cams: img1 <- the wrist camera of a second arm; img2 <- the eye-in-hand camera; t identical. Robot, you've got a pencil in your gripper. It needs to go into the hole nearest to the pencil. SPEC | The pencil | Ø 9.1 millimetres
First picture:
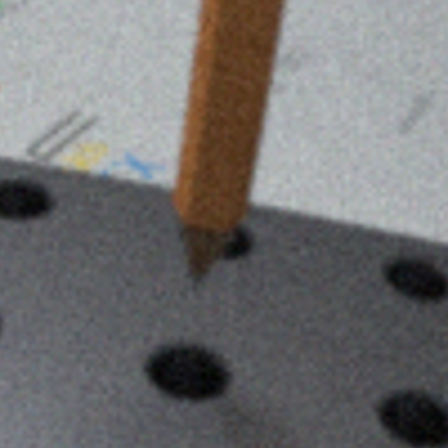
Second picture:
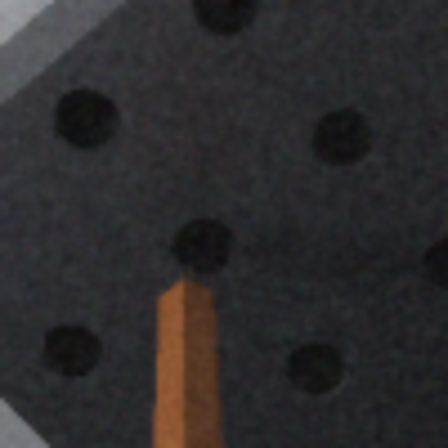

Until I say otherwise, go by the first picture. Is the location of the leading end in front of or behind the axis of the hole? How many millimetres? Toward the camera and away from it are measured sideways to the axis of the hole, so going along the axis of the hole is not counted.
Behind, 3.3 mm
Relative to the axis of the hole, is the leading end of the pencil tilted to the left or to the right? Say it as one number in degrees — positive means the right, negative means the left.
0
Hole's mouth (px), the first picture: (188, 371)
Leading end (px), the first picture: (195, 290)
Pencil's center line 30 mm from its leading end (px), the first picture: (231, 78)
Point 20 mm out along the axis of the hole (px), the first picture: (211, 245)
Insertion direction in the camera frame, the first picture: [-0.03, 0.75, 0.67]
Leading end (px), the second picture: (187, 268)
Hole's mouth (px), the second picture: (204, 249)
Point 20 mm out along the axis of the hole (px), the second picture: (206, 307)
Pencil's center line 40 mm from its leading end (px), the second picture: (189, 412)
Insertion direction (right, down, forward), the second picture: [0.00, -0.24, 0.97]
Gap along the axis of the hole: 10.5 mm
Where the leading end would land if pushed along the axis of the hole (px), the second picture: (187, 239)
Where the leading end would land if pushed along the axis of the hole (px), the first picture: (184, 353)
